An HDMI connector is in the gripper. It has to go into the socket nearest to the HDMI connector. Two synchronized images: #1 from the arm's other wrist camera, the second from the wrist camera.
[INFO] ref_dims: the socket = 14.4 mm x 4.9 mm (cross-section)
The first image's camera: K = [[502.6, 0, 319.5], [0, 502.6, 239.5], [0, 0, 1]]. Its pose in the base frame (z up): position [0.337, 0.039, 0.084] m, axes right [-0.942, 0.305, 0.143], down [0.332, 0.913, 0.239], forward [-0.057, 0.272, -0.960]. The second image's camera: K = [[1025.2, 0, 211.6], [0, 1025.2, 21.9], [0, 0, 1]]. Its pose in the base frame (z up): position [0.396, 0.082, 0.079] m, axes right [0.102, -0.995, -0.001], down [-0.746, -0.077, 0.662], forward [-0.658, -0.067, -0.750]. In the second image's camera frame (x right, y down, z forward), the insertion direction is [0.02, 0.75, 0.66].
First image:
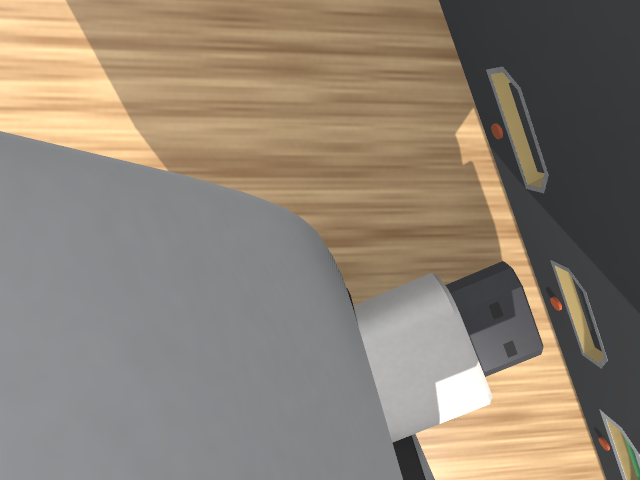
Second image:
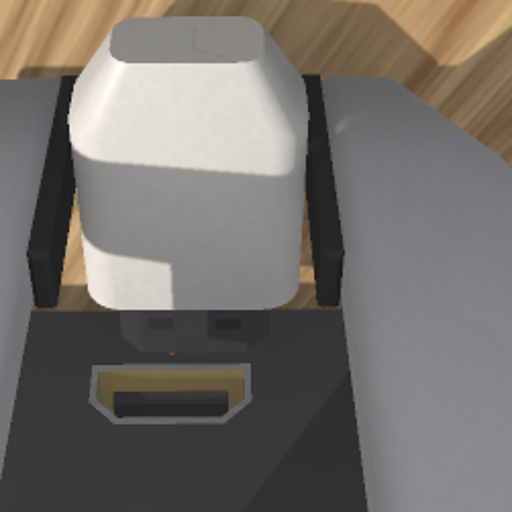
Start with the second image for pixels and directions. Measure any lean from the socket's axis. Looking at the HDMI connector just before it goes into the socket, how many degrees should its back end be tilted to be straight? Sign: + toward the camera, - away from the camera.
+6.6°
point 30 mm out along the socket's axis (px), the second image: (153, 195)
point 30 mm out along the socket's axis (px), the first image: (375, 420)
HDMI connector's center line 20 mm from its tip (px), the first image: (389, 366)
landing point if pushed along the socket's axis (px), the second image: (196, 363)
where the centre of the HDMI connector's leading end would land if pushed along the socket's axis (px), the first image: (561, 293)
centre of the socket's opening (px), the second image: (170, 393)
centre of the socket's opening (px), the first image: (581, 317)

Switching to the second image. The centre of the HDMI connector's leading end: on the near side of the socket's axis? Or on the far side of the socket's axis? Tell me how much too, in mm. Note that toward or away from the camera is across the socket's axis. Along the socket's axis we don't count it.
far side, 2.9 mm

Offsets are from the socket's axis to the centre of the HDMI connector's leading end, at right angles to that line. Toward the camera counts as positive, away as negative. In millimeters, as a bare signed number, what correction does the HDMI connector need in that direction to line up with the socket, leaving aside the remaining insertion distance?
2.9
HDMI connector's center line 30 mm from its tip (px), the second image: (188, 88)
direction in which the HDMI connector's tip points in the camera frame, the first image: [0.91, -0.40, -0.08]
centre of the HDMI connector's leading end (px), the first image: (526, 310)
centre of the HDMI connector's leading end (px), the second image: (195, 334)

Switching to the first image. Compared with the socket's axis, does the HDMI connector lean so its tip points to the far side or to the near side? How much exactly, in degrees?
near side, 5.2°

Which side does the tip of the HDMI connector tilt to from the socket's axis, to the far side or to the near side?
near side
